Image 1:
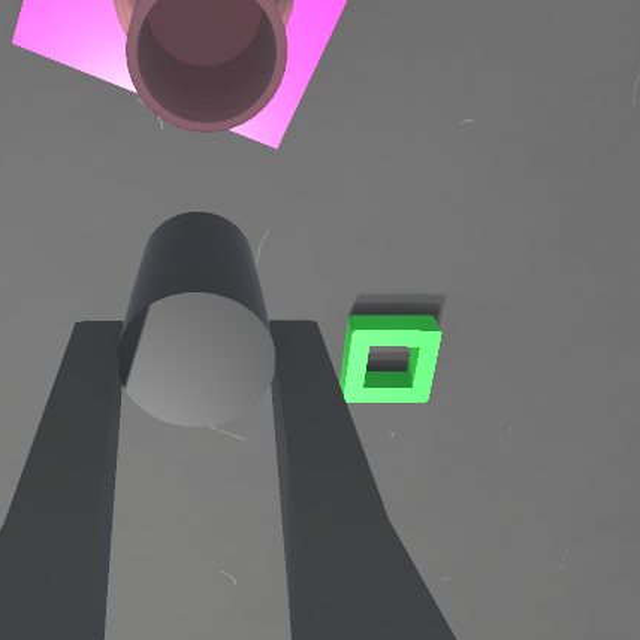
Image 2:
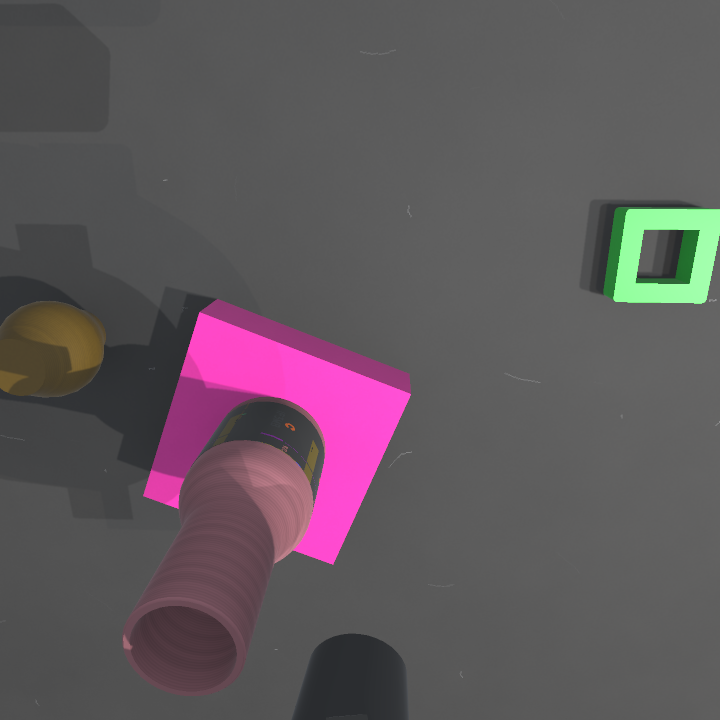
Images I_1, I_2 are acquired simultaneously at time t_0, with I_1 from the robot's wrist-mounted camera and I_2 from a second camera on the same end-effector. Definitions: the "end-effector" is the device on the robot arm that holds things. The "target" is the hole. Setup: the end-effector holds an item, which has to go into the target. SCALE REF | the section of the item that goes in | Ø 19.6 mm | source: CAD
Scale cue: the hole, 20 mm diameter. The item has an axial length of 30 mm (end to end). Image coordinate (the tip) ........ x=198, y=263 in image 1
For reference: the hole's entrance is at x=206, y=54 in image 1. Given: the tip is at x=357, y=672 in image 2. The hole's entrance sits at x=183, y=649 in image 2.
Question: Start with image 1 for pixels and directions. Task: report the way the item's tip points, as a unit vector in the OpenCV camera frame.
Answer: [-0.01, -0.51, 0.86]
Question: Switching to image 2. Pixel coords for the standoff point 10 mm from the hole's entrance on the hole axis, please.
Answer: x=162, y=697
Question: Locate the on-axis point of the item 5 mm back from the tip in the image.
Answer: x=354, y=697
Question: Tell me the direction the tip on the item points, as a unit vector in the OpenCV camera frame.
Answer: [0.10, -0.32, 0.94]
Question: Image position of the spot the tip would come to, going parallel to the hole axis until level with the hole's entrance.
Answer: x=358, y=661
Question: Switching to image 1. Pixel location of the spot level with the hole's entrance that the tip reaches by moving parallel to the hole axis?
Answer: x=197, y=255
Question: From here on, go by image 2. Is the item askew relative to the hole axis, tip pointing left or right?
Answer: Right
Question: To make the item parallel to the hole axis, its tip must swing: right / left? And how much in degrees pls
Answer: 2.6° left
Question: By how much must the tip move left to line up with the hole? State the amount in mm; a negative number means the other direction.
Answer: 31.5
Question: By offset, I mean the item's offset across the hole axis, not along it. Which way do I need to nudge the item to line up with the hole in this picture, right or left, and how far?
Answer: Left, 31.5 mm
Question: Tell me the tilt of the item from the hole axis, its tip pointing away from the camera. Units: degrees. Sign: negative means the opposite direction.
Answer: -1.3
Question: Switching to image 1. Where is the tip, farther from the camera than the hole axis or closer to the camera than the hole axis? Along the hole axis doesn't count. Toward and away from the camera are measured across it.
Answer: Farther
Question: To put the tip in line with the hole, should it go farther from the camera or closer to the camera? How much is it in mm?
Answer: 32.2 mm closer
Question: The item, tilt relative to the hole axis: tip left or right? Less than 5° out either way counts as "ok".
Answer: ok
